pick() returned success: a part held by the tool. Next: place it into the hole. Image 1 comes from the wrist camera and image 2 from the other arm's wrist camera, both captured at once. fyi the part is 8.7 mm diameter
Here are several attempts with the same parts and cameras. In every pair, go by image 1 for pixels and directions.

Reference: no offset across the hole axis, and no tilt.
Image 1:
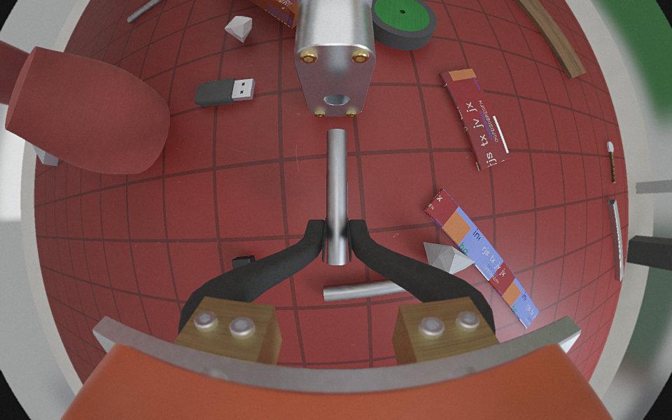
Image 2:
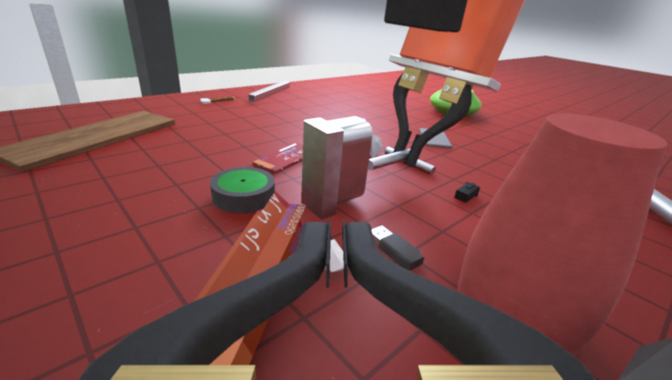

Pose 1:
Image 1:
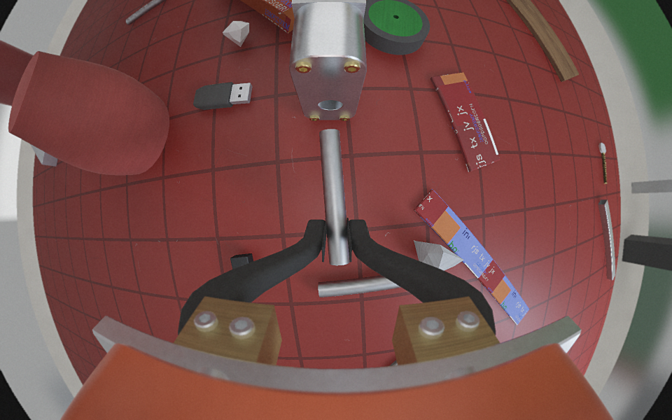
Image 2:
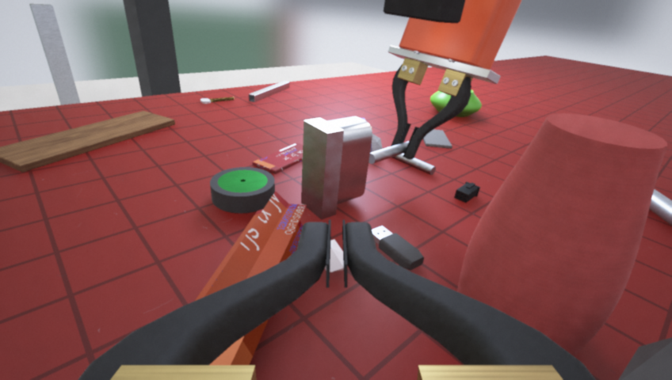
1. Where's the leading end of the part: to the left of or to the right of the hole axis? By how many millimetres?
0 mm
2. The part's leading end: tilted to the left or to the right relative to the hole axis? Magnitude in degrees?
left, 5 degrees
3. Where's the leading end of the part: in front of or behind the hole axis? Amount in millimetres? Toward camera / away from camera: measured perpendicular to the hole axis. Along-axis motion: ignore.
in front, 6 mm
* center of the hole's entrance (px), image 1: (330, 105)
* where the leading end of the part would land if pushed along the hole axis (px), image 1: (329, 100)

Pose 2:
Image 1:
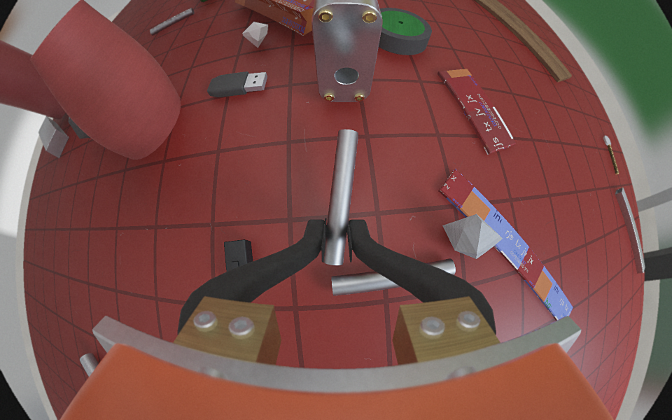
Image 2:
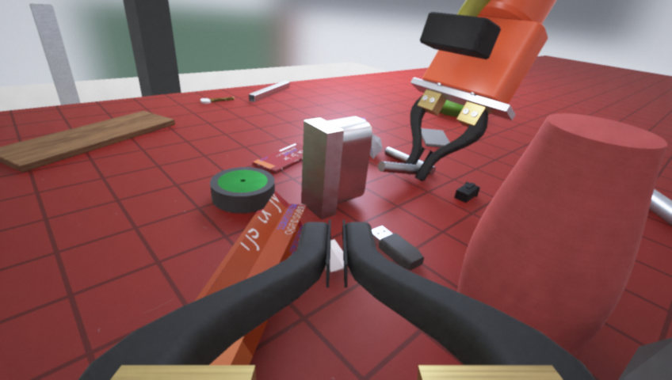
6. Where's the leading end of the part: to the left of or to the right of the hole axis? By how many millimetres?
0 mm
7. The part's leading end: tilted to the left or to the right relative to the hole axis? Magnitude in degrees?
right, 8 degrees
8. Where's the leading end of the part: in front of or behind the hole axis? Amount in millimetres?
behind, 5 mm
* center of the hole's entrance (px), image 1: (346, 76)
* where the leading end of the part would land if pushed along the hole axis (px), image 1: (346, 82)

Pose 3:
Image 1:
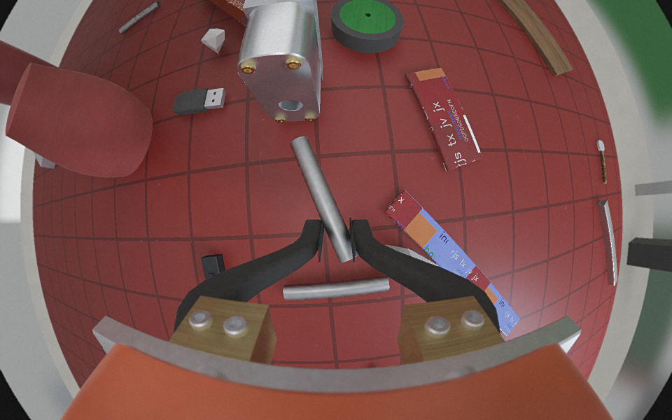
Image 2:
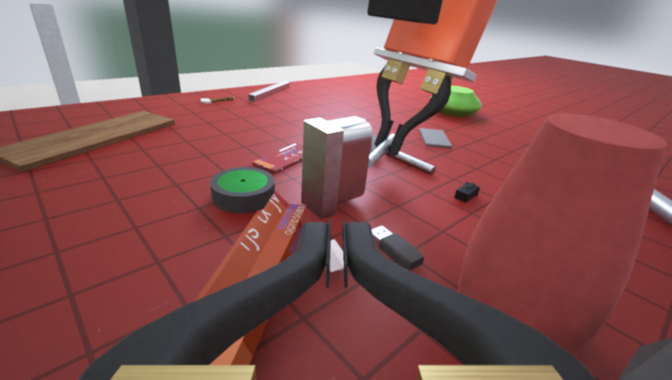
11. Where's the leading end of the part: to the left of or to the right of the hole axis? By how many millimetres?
right, 5 mm
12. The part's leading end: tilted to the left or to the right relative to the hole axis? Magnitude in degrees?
left, 22 degrees
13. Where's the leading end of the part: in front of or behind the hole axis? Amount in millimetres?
0 mm
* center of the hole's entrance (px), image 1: (290, 105)
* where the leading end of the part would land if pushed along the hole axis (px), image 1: (300, 106)
